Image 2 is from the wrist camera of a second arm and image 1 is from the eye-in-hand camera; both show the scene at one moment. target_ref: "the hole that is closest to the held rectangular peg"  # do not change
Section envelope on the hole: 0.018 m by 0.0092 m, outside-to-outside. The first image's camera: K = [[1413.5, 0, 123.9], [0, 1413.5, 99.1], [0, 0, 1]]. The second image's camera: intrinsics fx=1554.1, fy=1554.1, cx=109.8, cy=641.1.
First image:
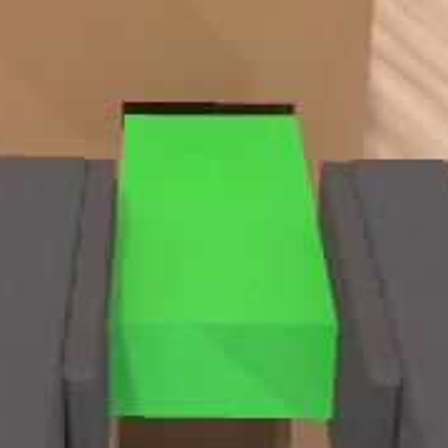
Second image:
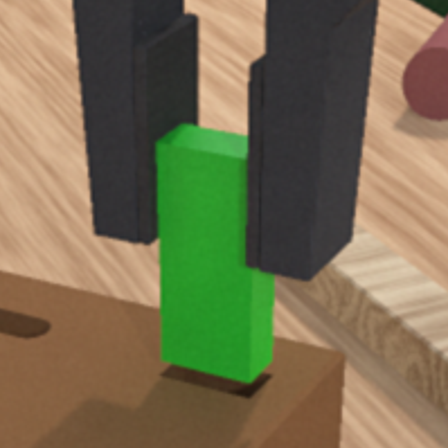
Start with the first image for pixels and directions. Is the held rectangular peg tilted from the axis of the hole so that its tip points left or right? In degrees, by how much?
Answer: 0.0°

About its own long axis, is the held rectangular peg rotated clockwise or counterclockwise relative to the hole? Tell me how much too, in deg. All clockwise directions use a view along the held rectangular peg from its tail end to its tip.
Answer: 0.0°
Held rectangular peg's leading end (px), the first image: [209, 153]
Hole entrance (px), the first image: [207, 142]
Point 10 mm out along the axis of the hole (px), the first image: [210, 185]
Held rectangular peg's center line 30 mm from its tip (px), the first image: [218, 307]
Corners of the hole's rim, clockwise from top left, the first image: [122, 101], [295, 103], [291, 183], [122, 181]
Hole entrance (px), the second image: [216, 375]
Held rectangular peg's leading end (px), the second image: [216, 360]
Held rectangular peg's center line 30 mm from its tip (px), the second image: [217, 197]
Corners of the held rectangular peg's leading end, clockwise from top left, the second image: [161, 360], [185, 339], [272, 361], [250, 383]
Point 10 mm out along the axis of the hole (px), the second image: [216, 324]
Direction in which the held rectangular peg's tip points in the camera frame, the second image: [0.04, 0.77, 0.63]
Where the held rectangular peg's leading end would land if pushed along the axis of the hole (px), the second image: [216, 375]
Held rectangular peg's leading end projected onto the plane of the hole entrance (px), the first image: [208, 142]
